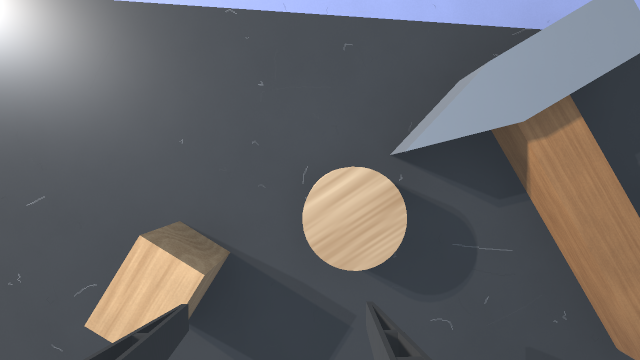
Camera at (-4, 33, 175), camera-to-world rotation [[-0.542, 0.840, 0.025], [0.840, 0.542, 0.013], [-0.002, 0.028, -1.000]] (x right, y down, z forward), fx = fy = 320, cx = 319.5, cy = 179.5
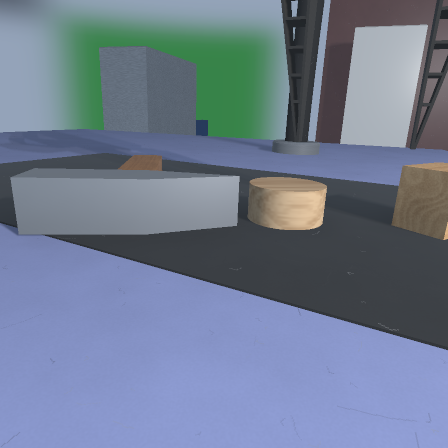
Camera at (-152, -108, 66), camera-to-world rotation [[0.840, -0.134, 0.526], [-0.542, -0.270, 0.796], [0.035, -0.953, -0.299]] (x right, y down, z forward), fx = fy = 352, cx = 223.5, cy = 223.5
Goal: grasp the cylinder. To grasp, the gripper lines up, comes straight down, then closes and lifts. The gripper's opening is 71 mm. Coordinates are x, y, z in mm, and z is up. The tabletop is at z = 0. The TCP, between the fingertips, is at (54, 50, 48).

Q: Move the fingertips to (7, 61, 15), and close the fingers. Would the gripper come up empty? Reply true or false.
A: false

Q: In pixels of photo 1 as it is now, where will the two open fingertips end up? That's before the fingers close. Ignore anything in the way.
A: (285, 220) and (427, 218)

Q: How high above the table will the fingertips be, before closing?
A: 15 mm
